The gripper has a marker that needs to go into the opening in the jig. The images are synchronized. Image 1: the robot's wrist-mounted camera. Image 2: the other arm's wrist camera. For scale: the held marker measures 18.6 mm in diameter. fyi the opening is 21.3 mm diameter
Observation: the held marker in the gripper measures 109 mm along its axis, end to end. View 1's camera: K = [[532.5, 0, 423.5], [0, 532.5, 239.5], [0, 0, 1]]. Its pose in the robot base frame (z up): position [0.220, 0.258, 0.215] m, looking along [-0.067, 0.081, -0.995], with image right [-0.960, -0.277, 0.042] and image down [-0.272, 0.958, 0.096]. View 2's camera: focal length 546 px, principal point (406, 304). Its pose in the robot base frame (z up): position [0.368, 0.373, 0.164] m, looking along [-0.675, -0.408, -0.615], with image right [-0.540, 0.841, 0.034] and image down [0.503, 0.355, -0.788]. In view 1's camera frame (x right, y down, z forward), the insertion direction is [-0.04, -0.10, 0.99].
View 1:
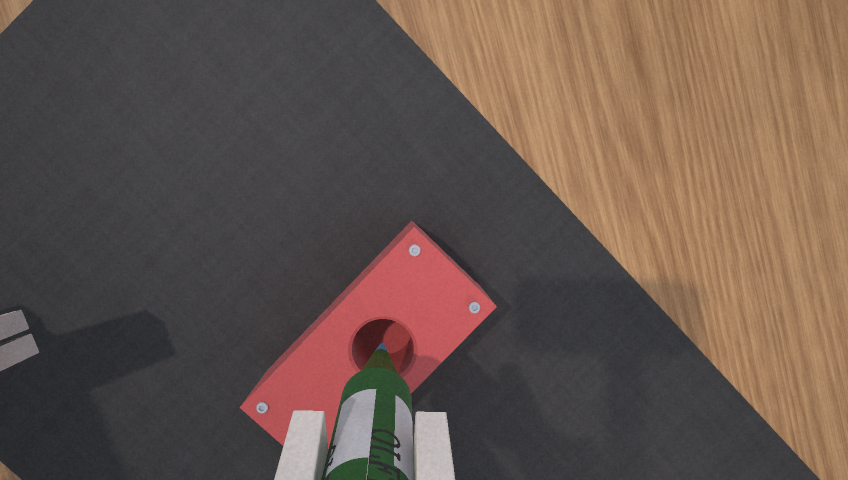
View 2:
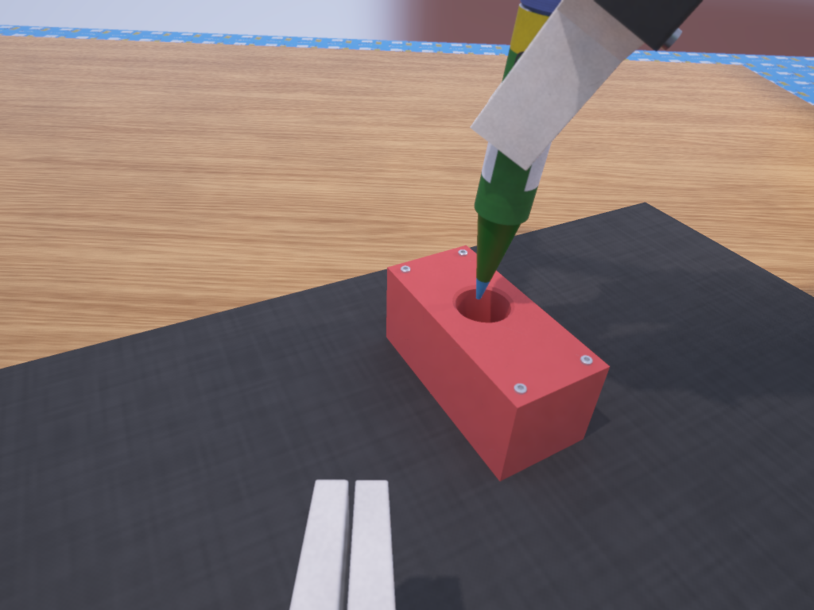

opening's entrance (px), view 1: (382, 350)
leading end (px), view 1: (382, 345)
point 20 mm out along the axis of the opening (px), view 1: (380, 370)
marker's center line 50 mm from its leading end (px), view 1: (374, 424)
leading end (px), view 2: (478, 297)
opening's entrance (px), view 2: (483, 302)
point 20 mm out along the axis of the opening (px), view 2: (490, 258)
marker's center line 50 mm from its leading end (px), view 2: (510, 177)
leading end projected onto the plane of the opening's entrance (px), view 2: (477, 302)
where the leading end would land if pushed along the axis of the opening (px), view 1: (382, 344)
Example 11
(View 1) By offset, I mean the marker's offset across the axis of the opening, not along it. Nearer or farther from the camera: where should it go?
farther
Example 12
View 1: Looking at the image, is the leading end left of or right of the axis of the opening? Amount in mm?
0 mm
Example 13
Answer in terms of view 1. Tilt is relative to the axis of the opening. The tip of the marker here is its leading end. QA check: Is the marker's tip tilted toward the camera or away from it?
The tip is tilted 5° toward the camera.
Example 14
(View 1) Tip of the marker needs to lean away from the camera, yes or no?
Yes
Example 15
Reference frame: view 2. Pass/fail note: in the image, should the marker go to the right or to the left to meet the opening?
To the right
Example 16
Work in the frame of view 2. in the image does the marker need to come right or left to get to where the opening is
right
